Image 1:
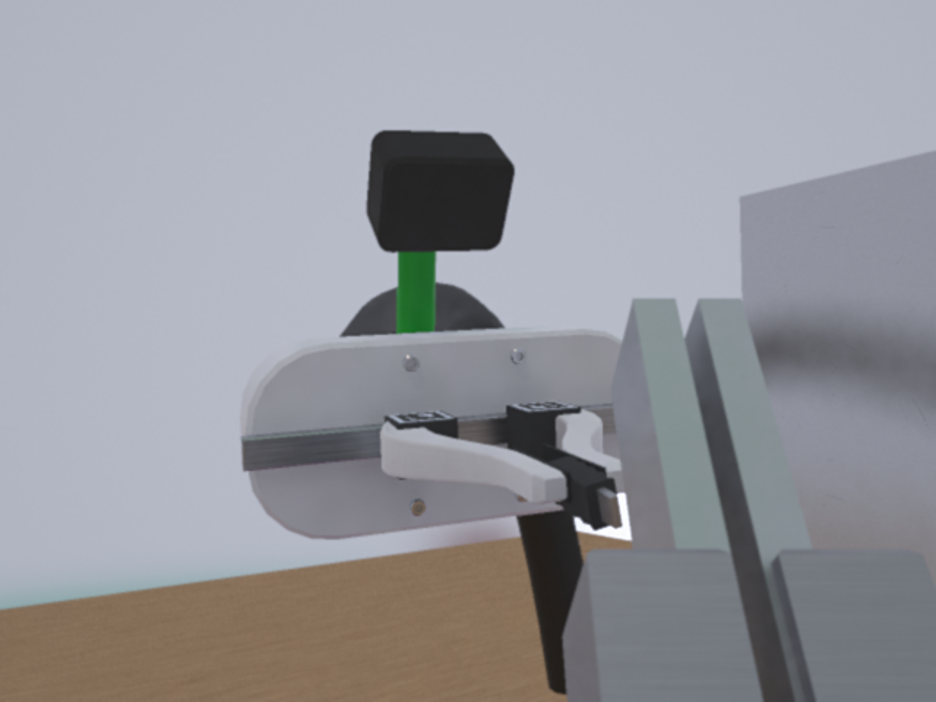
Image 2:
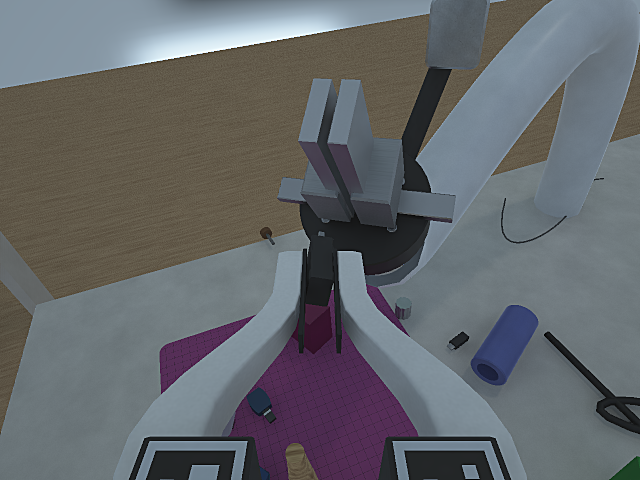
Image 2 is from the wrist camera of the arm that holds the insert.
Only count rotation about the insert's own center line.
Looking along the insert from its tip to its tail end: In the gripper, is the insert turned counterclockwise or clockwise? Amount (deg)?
counterclockwise, 10°
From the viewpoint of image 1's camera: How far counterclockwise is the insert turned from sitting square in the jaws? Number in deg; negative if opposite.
10
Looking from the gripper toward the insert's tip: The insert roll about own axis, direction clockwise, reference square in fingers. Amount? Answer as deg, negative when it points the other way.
10
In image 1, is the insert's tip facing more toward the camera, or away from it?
toward
